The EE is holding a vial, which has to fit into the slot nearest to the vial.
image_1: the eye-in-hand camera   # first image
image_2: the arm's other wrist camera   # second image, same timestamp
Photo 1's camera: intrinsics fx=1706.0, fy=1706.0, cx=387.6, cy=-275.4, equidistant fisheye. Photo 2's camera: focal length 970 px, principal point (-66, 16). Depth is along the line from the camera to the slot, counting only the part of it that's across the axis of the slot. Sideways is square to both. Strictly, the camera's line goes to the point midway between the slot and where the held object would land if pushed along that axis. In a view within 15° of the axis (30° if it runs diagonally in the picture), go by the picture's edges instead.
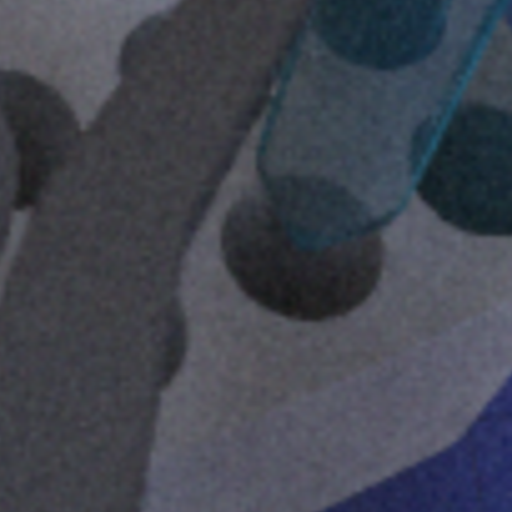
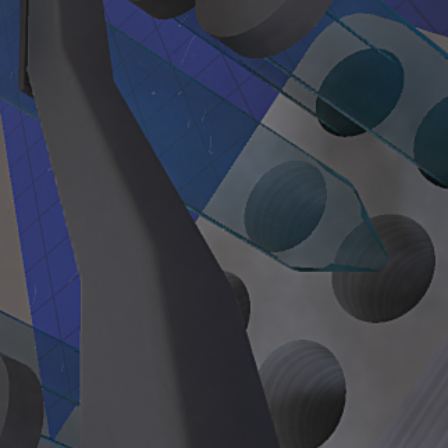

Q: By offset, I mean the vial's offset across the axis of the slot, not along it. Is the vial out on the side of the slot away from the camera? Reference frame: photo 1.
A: Yes
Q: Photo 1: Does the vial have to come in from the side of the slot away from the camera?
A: Yes
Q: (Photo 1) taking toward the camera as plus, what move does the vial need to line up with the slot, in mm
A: +1.1 mm
